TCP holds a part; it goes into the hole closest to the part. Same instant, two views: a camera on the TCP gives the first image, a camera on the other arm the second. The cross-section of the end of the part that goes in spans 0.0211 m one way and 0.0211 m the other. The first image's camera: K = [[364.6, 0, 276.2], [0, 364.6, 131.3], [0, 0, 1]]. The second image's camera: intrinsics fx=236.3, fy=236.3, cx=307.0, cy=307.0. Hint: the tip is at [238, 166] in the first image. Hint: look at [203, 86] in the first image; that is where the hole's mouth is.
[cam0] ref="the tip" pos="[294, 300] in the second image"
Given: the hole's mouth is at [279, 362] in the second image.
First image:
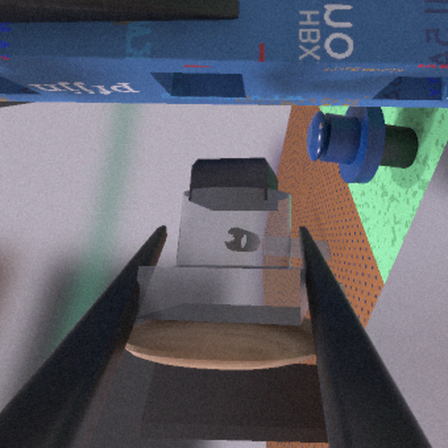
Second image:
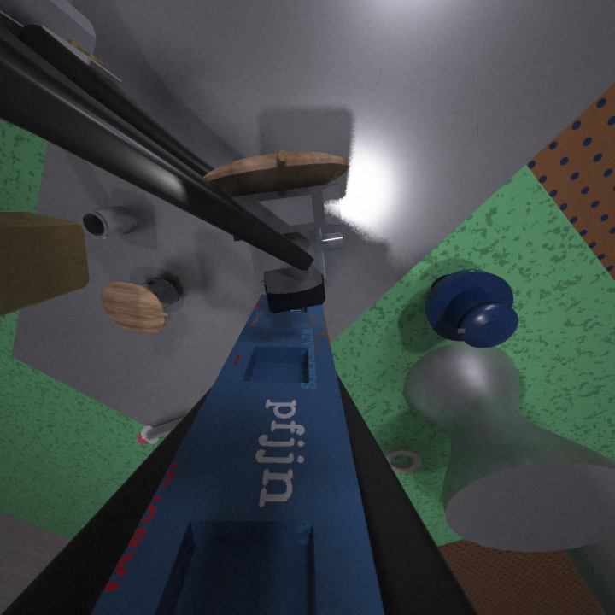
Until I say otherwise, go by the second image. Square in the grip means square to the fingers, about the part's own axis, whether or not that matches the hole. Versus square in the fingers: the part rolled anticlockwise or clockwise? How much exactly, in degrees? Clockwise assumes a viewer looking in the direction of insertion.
10° anticlockwise
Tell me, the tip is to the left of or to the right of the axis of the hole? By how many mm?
6.3 mm right
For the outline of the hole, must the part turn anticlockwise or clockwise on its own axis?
clockwise
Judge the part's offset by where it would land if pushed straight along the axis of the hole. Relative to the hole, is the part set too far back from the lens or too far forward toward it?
Too far back from the lens, 10.2 mm.
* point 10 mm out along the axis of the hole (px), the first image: [201, 119]
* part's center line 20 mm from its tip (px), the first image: [235, 235]
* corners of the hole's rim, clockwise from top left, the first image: [148, 72], [241, 73], [246, 97], [171, 96]
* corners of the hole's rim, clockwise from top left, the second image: [255, 346], [308, 347], [309, 382], [241, 381]
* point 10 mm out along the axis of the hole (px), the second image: [278, 340]
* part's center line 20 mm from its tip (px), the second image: [287, 251]
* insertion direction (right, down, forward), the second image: [-0.04, 0.93, 0.37]
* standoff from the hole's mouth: 22.9 mm
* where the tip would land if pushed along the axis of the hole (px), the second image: [294, 348]
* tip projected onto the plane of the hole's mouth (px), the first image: [240, 92]
